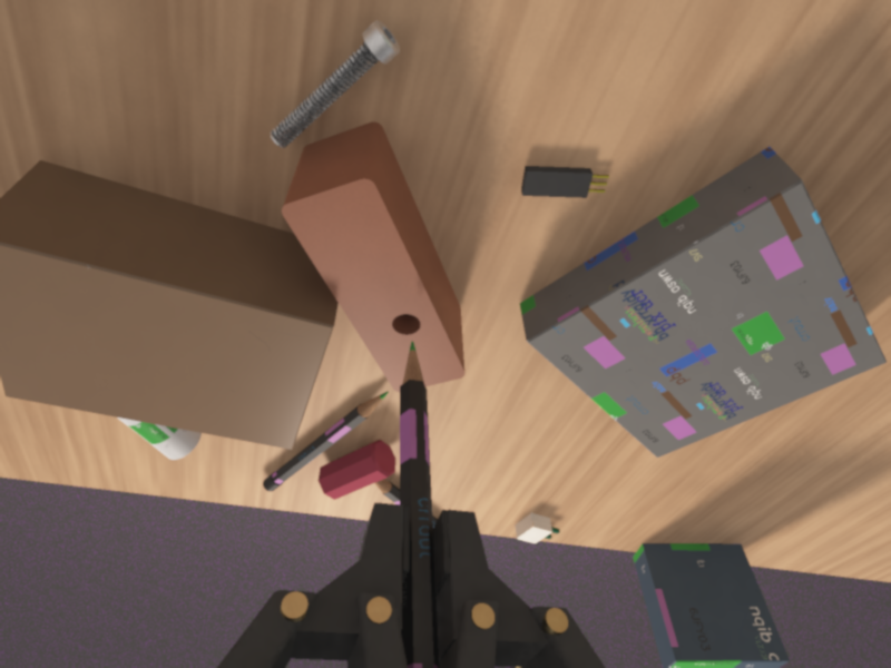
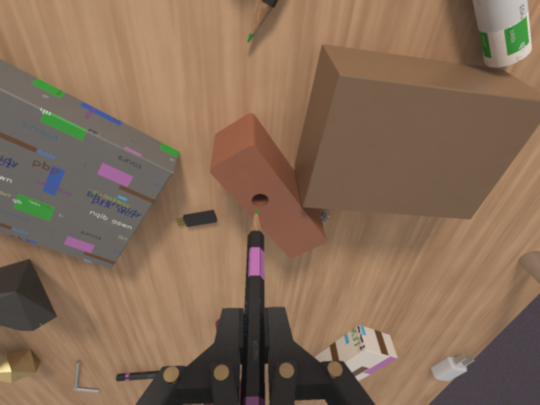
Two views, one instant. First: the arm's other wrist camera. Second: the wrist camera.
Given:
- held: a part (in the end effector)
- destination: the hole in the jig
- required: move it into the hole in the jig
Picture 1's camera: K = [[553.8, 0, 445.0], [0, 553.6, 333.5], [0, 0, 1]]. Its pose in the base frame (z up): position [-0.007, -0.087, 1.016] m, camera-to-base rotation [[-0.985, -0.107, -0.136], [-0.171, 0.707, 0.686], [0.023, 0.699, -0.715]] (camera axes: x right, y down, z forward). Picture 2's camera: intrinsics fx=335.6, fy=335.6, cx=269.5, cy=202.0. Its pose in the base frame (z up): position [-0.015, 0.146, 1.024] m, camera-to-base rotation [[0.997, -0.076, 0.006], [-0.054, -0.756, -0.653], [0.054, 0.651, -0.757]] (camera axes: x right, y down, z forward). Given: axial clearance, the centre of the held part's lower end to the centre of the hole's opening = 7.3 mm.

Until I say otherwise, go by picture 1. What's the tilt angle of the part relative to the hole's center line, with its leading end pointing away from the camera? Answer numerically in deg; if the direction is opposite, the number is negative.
0

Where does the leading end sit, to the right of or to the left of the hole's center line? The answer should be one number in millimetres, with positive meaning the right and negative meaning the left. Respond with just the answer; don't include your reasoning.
+2

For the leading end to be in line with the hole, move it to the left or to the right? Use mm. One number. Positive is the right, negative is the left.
-2

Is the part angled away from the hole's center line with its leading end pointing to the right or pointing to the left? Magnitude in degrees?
2° left

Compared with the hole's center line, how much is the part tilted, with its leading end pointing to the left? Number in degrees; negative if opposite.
+2
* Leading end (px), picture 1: [412, 342]
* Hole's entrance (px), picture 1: [406, 324]
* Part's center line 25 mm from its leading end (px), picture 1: [413, 407]
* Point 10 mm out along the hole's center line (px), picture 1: [405, 347]
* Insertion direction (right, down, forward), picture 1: [-0.02, -0.70, 0.71]
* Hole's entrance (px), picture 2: [260, 200]
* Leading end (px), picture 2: [256, 209]
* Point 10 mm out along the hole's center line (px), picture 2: [260, 213]
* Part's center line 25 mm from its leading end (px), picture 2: [255, 246]
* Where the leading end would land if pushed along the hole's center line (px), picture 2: [256, 200]
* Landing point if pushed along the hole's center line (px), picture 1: [412, 325]

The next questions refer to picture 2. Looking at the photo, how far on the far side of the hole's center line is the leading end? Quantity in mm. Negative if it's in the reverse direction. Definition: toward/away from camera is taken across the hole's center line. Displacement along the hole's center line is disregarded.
0

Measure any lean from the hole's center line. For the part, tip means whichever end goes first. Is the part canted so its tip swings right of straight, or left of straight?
Right

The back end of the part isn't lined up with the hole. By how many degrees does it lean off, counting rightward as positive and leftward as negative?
-2°
